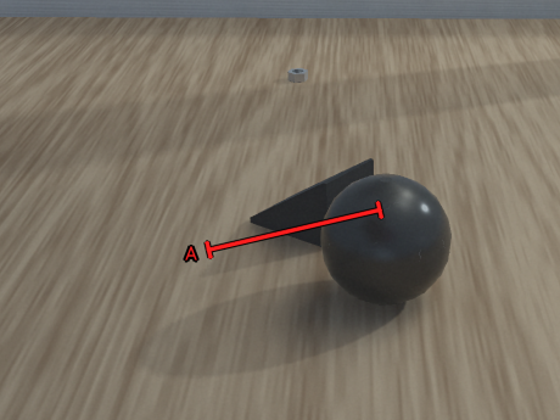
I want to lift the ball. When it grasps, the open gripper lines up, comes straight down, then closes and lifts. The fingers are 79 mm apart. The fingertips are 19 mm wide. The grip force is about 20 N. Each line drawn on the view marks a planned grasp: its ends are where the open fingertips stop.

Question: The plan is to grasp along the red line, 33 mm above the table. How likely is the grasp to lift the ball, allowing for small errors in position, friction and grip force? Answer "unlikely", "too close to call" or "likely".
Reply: unlikely
